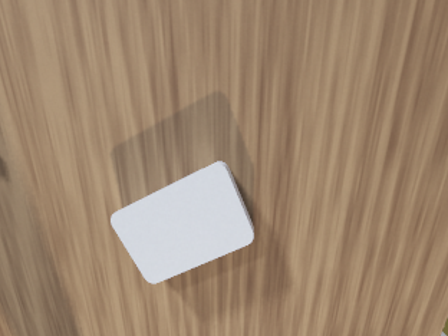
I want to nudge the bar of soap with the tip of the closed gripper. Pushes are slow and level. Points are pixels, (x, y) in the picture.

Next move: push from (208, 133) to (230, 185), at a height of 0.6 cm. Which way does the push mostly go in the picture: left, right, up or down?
down

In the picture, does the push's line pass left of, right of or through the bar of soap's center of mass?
Right of it

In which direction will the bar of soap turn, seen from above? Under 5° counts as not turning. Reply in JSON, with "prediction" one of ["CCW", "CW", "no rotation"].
{"prediction": "CW"}
